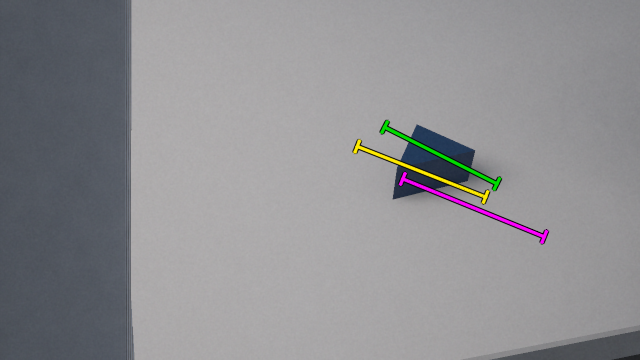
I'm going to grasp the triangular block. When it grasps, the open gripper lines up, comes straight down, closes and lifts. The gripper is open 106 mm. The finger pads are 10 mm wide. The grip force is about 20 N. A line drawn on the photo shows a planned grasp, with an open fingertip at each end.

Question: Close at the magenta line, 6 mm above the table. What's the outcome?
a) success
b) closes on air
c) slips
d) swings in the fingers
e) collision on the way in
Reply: e
